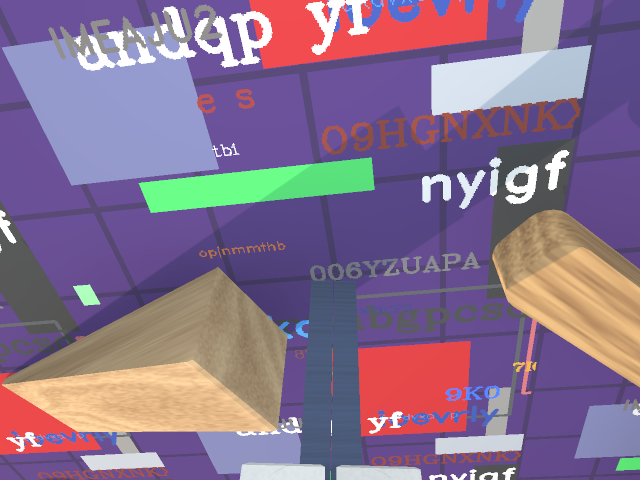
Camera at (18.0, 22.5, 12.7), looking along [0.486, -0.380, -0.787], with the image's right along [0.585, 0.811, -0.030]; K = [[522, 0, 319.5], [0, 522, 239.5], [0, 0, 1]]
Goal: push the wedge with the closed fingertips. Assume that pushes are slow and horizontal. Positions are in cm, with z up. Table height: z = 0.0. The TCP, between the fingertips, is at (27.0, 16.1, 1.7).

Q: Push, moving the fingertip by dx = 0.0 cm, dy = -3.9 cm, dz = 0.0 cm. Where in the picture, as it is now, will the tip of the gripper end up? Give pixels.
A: (236, 351)

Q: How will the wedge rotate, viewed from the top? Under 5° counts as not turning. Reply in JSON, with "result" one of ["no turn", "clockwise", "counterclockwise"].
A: {"result": "no turn"}
